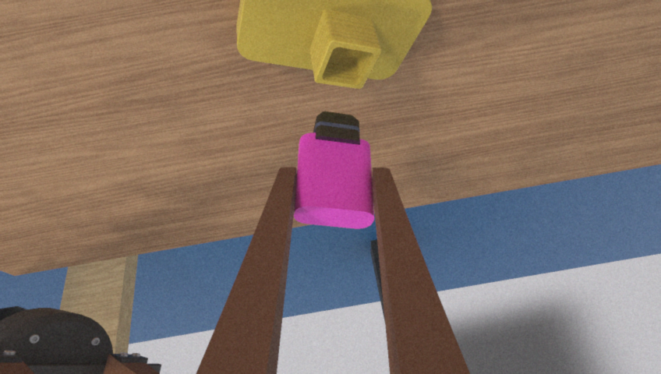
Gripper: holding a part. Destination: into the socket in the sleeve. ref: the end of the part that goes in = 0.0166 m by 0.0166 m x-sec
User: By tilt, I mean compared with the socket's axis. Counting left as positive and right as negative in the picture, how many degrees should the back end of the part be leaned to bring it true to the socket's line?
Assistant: -8°
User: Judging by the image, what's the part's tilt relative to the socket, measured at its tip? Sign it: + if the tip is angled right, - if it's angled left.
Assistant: 8°
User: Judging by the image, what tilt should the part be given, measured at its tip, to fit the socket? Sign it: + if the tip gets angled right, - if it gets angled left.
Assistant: -8°
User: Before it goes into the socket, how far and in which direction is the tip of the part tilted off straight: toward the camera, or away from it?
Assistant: 5° away from the camera
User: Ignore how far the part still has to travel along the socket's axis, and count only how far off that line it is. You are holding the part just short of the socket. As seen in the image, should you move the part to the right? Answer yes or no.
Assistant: Yes
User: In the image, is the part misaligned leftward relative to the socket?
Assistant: Yes
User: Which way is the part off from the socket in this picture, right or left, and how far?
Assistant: Left, 10 mm
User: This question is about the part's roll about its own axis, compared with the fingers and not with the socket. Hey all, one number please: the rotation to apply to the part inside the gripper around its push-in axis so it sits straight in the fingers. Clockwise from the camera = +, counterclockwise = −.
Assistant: -11°
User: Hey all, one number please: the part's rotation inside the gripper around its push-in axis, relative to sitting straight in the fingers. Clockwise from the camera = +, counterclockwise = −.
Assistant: 11°
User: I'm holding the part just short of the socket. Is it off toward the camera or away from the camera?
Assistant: It's off away from the camera.
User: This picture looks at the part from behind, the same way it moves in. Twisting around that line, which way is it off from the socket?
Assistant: Counterclockwise.
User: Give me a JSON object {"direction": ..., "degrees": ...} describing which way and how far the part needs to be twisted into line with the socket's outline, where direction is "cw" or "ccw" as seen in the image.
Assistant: {"direction": "cw", "degrees": 8}
